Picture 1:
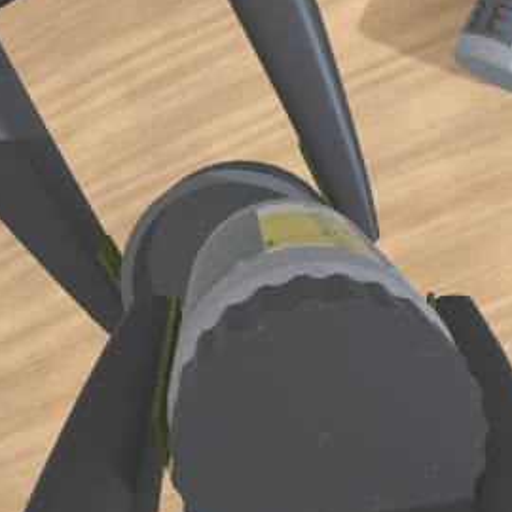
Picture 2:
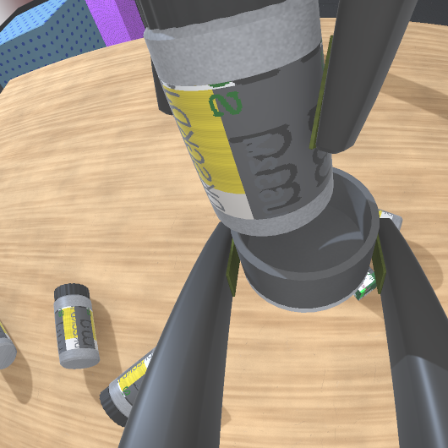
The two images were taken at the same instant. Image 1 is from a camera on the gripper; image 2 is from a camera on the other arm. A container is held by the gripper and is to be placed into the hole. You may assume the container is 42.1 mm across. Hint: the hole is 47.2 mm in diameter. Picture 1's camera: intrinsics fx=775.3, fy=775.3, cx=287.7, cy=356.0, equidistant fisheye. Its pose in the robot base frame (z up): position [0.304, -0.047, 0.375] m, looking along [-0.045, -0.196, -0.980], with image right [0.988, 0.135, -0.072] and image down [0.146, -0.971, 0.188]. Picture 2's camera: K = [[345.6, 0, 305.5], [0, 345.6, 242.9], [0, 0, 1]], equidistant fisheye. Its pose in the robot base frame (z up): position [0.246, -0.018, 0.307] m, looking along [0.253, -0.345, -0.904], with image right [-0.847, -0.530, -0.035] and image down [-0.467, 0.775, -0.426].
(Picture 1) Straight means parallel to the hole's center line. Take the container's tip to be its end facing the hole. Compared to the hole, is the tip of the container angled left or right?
Left.

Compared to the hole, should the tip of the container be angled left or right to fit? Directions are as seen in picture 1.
Right.

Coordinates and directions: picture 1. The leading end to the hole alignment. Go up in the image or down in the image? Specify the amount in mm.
Down, 0.2 mm

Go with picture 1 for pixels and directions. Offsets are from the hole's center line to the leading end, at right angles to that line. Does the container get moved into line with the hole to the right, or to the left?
left

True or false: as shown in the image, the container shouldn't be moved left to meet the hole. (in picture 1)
False
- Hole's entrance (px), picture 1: (234, 286)
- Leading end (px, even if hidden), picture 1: (286, 293)
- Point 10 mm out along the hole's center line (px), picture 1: (230, 297)
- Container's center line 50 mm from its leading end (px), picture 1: (309, 374)
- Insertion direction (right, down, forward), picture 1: [0.02, -0.33, 0.94]
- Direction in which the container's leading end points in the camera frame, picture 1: [-0.07, -0.33, 0.94]
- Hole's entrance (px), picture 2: (304, 213)
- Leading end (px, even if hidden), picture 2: (272, 191)
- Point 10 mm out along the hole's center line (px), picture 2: (303, 194)
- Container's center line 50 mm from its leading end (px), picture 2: (240, 56)
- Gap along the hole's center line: 6.5 mm
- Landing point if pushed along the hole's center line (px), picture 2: (274, 203)
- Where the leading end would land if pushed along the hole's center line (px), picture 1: (286, 285)

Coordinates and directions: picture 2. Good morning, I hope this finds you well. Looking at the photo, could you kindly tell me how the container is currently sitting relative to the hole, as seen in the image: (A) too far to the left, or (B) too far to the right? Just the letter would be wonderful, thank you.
A
